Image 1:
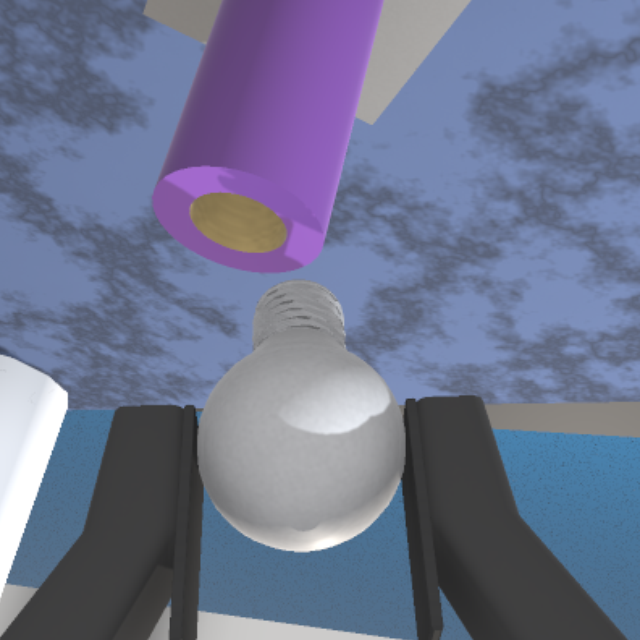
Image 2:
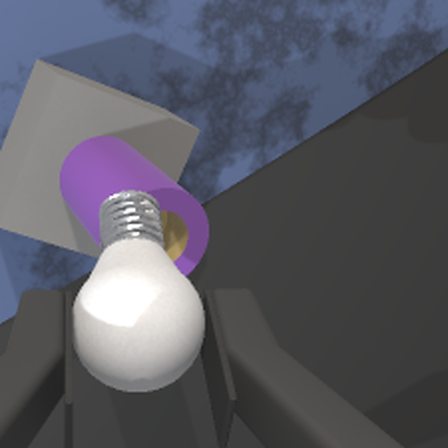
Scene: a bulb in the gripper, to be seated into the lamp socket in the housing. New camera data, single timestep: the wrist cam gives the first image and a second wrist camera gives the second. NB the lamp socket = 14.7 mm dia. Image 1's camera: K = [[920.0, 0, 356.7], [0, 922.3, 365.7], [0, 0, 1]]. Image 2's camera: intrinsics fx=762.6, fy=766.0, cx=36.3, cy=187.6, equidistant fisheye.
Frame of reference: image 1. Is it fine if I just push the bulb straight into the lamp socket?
No. Tilt the bulb's rear end 7 degrees left and 30 degrees to the far side, pivoting on its leading end. Move the bulb 12 mm left and 9 mm to the near side. Then slide it straight in.
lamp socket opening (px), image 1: [238, 224]
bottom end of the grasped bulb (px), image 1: [298, 315]
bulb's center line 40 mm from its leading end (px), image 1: [303, 498]
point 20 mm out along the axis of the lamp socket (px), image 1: [202, 342]
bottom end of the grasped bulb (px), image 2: [129, 209]
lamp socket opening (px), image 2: [160, 239]
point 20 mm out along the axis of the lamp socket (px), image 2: [192, 273]
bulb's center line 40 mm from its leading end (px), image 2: [140, 367]
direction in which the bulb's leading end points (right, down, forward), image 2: [0.02, -0.73, 0.69]
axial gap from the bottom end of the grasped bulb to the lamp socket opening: 7 mm
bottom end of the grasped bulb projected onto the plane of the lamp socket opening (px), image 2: [119, 199]
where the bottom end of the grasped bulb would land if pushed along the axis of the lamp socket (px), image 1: [308, 276]
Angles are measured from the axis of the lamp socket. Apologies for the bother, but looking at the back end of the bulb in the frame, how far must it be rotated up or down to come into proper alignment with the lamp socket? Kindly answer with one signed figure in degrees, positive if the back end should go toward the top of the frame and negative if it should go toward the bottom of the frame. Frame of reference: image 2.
+28°
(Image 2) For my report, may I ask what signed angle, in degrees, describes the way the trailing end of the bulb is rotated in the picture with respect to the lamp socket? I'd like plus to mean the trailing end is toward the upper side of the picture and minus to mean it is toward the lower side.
-28°
